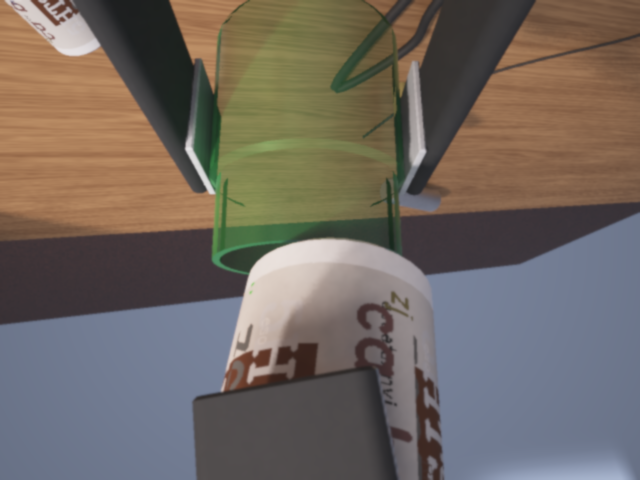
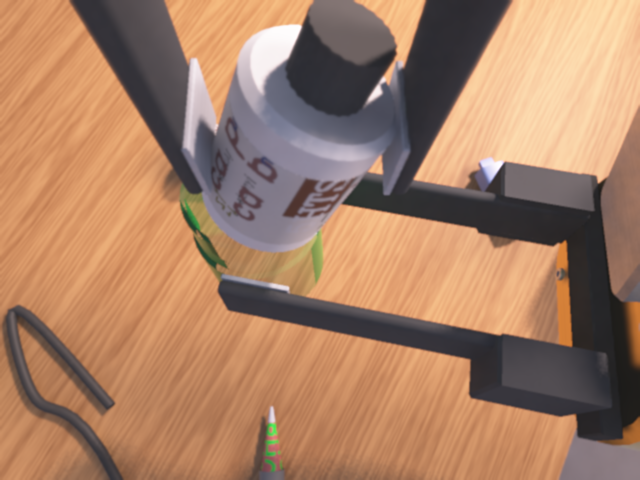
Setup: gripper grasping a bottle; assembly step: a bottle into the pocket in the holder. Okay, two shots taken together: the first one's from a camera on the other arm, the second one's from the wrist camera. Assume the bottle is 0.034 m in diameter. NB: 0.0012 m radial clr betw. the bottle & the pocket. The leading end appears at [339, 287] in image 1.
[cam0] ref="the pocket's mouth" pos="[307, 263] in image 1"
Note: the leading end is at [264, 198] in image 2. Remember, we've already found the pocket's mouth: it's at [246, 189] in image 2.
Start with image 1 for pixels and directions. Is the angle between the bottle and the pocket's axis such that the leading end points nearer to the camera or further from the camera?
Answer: further
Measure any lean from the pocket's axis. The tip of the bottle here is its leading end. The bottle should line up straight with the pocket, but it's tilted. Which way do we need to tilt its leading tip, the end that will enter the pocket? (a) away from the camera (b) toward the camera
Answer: b
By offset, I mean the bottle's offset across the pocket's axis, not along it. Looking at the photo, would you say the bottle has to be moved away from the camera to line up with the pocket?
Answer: Yes
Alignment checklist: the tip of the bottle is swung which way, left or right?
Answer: right
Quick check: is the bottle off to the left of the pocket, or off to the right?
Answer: It's off to the right.
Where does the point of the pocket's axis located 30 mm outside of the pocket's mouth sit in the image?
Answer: [307, 415]
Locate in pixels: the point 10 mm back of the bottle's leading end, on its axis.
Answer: [335, 335]
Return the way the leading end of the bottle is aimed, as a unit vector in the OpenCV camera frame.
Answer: [0.10, -0.78, 0.62]
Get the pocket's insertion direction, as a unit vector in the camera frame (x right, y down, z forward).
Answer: [-0.01, -0.97, 0.25]
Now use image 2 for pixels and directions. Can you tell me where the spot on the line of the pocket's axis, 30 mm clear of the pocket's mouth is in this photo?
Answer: [222, 117]
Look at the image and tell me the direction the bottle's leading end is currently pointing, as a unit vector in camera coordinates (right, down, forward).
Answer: [-0.38, 0.45, 0.81]
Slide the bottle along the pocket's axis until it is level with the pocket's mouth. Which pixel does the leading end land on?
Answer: [267, 210]
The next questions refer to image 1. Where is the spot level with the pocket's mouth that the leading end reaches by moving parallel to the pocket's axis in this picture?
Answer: [338, 254]
